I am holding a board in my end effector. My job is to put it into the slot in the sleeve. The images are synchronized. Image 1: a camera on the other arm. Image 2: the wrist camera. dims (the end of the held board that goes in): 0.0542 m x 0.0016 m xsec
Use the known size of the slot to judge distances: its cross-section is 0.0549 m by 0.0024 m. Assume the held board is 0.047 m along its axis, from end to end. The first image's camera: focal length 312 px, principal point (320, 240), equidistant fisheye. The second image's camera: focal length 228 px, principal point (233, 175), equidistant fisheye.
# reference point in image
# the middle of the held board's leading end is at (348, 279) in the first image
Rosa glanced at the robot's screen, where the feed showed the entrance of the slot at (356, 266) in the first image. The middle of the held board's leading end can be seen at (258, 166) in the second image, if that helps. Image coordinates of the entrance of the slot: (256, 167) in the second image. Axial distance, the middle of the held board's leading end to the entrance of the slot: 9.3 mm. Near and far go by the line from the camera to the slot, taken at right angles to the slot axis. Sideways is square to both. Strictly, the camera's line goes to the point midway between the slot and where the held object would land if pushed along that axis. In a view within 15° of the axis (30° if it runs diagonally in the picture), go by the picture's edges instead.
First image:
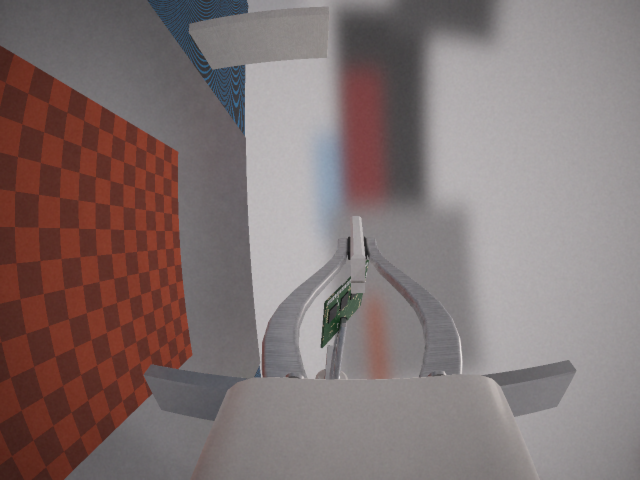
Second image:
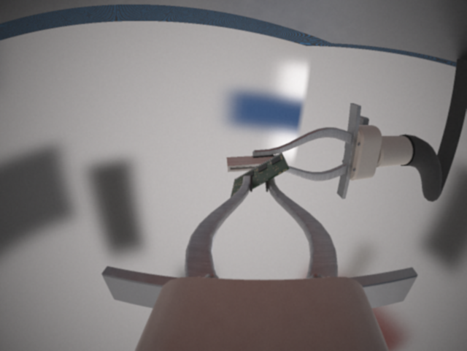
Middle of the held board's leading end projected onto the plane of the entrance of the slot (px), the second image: (256, 162)
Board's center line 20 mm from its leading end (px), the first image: (345, 300)
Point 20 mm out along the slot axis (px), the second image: (260, 176)
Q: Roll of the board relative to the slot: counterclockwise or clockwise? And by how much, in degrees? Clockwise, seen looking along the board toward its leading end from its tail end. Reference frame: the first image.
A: 31° counterclockwise
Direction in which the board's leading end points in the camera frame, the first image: [0.05, -0.83, -0.55]
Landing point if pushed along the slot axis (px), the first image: (348, 266)
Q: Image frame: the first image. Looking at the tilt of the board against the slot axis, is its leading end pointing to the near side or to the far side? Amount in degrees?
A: 8° to the near side
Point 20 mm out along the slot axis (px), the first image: (356, 292)
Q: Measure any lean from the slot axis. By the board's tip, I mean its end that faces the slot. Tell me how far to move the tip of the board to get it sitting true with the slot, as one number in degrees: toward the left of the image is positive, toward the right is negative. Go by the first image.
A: 7°
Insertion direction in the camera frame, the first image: [-0.05, -0.91, -0.42]
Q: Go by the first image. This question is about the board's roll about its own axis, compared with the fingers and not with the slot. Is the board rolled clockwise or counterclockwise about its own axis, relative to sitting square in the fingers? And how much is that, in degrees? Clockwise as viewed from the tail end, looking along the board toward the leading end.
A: 31° counterclockwise
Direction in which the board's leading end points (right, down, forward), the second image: [0.09, -0.34, 0.94]
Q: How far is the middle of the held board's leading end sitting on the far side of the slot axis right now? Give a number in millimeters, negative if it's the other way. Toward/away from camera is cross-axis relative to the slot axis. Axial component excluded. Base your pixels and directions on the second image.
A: -5.0
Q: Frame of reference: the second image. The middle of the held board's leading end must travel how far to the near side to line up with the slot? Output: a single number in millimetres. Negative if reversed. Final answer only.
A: -5.0
